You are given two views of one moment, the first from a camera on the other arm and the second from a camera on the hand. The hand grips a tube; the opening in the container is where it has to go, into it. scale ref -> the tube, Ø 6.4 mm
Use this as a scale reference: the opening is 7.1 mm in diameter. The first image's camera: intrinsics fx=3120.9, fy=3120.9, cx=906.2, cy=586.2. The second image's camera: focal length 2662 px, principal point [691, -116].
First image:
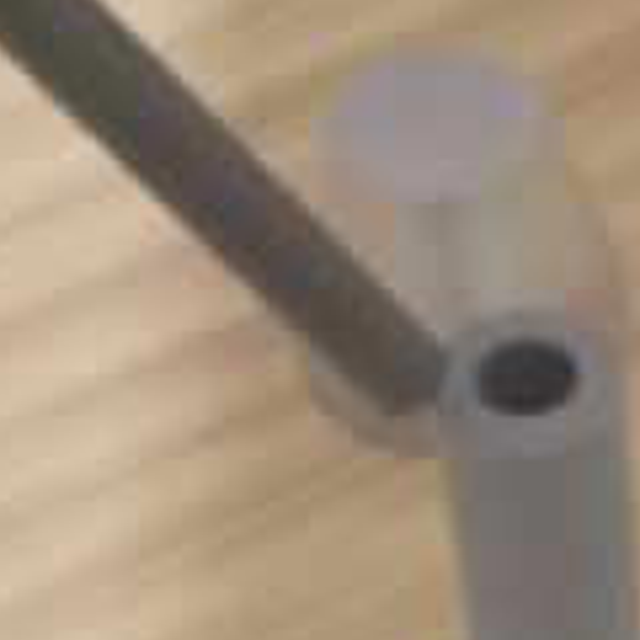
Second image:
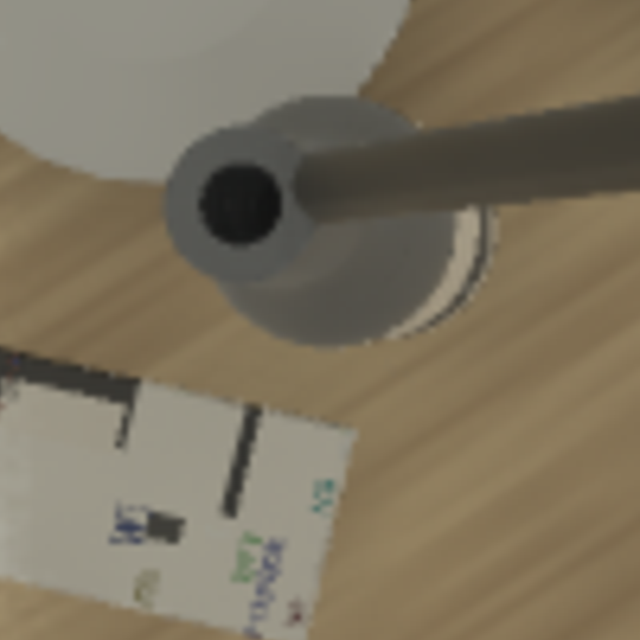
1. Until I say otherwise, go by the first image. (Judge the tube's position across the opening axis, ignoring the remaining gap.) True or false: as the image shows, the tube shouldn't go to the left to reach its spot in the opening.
True
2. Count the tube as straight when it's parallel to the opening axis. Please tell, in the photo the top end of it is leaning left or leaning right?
left
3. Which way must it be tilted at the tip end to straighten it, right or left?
left
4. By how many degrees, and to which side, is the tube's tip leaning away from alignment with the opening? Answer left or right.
28 degrees, right
